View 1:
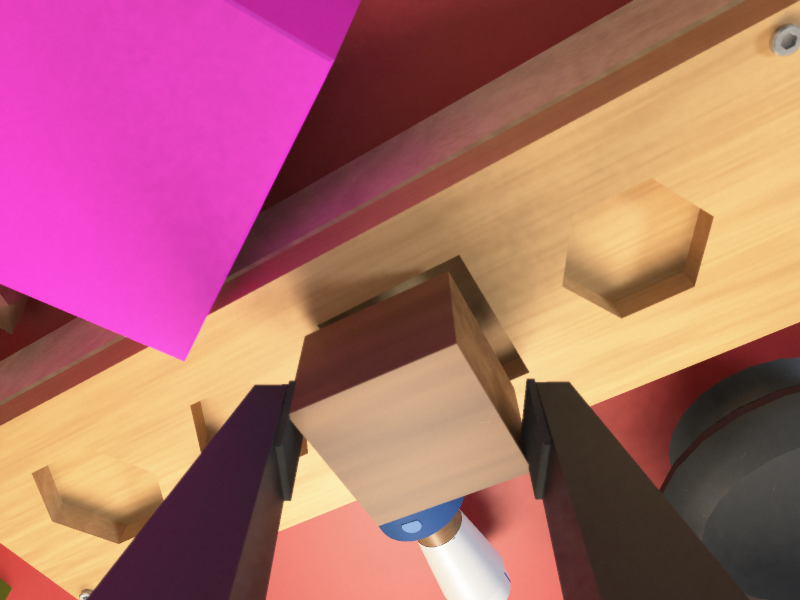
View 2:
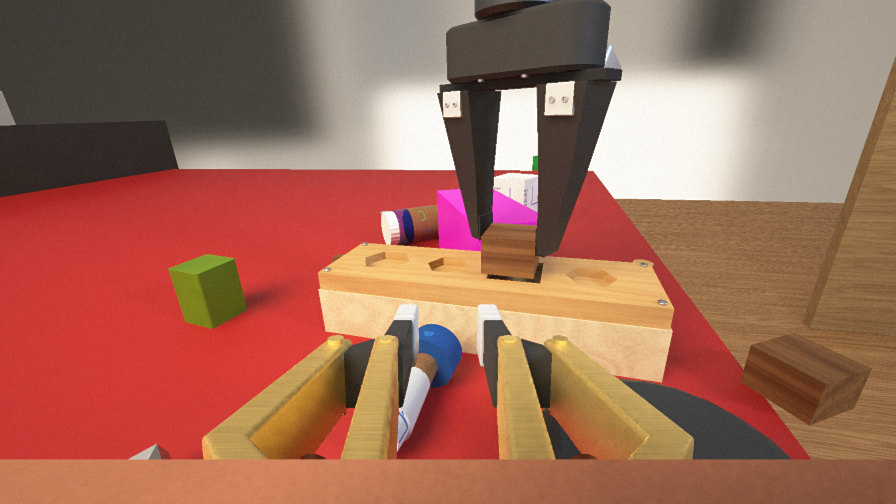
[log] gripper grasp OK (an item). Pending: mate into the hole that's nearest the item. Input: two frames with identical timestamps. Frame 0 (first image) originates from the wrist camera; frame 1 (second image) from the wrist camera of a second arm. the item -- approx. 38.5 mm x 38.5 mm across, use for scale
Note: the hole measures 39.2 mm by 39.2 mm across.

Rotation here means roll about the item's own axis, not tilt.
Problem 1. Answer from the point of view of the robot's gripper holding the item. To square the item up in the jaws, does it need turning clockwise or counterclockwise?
Clockwise

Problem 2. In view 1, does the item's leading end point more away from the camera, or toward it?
Away
